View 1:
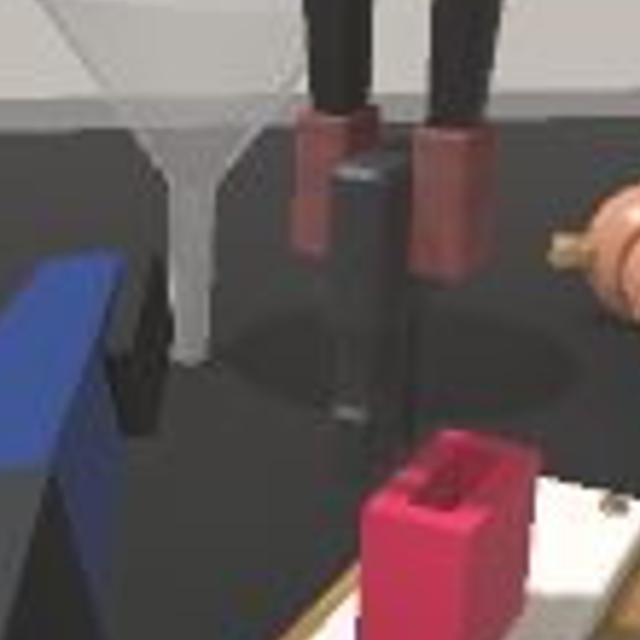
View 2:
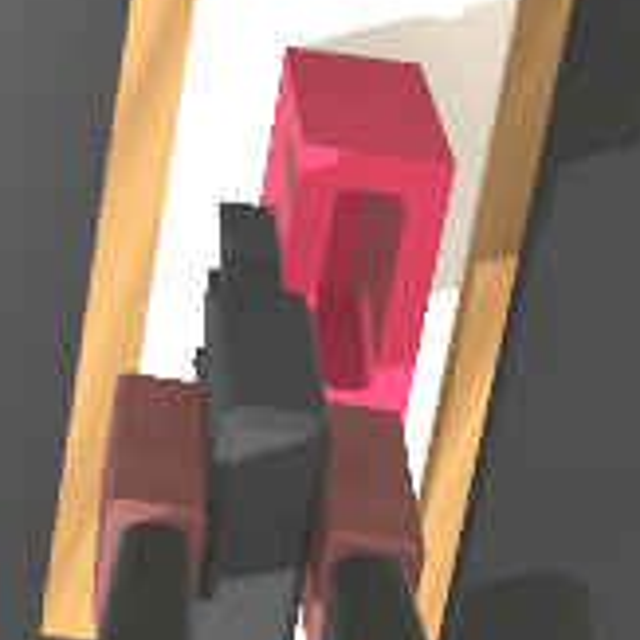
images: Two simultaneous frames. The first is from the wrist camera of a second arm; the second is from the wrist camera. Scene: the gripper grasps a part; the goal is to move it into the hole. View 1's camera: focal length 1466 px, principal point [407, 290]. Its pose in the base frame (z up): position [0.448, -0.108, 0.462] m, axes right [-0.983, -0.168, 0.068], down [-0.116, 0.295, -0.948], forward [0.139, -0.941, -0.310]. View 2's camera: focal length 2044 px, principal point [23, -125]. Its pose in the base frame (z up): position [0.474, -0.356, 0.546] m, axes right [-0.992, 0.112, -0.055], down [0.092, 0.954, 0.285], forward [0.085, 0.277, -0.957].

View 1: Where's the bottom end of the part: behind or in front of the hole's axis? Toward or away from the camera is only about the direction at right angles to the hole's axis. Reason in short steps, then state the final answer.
View 1: tip at [375, 459], hole at [457, 477]
View 2: tip at [232, 286], hole at [354, 292]
Let g be the gap along the axis, d the offset away from view 1's camera, and s the offset to the right in view 1
s ≈ -10.1 mm
In view 1 it looks 1.2 mm out along the axis: 0.91 g + 0.42 d + 0.01 s = 1.2
In view 2 it looks -2.3 mm out along the axis: 0.48 g - 0.88 d - 0.01 s = -2.3
Solving: g = 0.1 mm, d = 2.8 mm
So: behind
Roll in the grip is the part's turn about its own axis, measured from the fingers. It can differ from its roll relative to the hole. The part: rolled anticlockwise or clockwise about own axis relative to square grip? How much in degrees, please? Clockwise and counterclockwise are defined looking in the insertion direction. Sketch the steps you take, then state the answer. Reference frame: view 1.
Across its tip, its midline runs from [358, 455] to [392, 463]
Square in the fingers, that would run from [358, 455] to [392, 463]
So it's rolled about 0°
So: 0 degrees
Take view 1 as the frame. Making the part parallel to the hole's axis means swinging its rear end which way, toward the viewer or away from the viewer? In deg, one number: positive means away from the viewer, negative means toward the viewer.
0
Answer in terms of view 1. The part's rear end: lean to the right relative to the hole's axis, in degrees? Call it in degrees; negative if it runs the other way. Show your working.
Tip at [375, 459]
30 mm back along its center line: [391, 225]
If it were straight, that would be at [391, 225]
The difference has a component of 0.0 px to the left
At about 8.55 px/mm, that's 0.0 / 8.55 = 0.0 mm
Its rear end leans asin(0.0 / 30) = 0° that way
So: 0
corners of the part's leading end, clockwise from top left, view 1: [330, 479], [384, 433], [417, 440], [365, 488]
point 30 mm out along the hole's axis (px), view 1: [477, 240]
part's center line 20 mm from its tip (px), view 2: [243, 409]
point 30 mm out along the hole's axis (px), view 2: [395, 489]
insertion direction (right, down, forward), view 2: [0.06, -0.28, 0.96]
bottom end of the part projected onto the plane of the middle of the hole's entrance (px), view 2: [232, 285]
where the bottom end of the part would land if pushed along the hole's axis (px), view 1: [375, 460]
